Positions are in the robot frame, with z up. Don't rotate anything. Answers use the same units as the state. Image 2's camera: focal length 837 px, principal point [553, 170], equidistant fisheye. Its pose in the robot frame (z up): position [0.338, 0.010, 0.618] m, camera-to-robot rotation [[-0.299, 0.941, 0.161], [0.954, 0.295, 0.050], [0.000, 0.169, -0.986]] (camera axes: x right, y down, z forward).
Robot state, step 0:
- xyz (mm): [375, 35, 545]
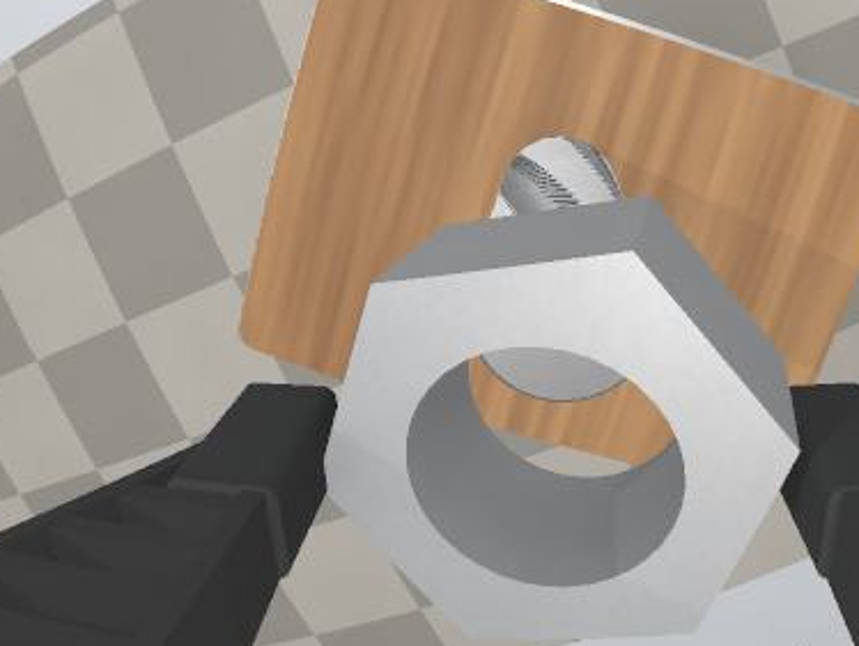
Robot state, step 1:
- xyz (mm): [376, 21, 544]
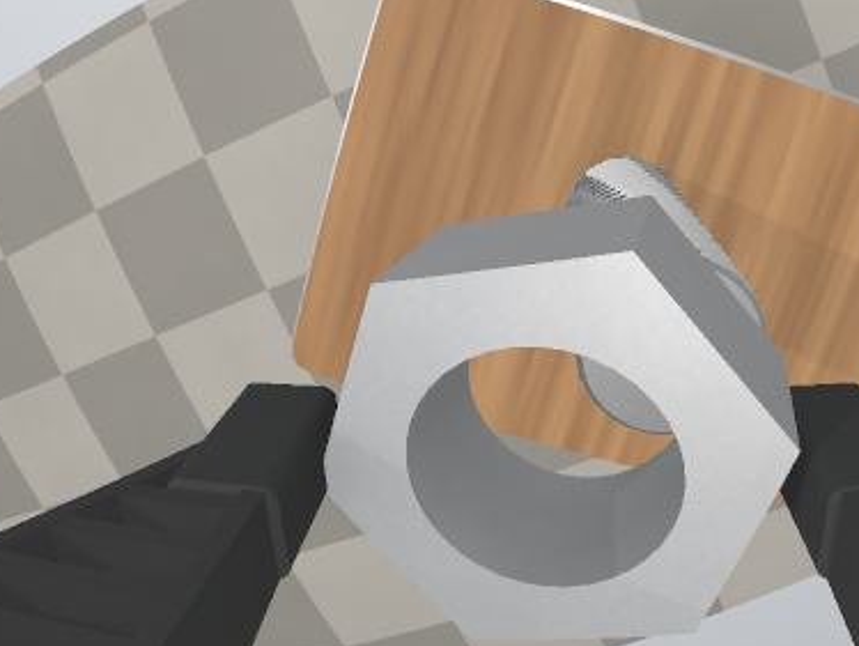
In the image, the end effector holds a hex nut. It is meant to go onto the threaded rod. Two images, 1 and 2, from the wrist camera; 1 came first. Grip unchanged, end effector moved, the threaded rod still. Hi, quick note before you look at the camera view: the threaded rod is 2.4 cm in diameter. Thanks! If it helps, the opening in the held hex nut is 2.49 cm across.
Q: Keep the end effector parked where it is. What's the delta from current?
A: [0, 0, 0]
